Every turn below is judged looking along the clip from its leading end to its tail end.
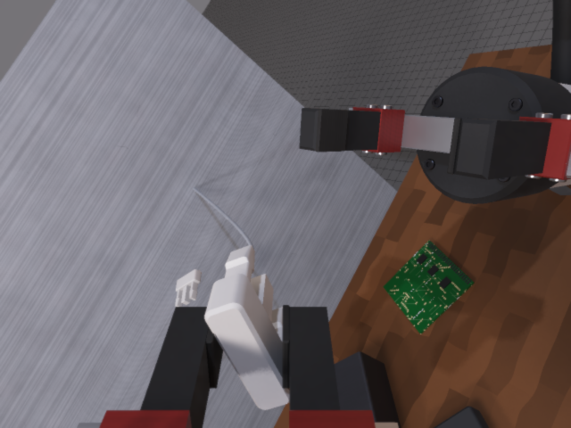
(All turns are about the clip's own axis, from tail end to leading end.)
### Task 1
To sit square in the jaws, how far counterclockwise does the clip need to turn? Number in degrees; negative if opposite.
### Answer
23
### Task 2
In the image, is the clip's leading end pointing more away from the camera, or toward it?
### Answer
away
